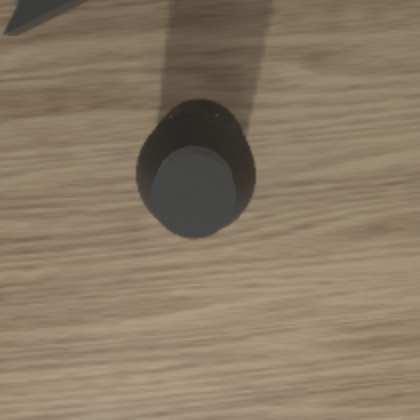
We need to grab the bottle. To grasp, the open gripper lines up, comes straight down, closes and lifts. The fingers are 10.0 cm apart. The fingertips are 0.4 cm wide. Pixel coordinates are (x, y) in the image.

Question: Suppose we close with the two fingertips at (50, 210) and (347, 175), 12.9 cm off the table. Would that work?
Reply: Yes
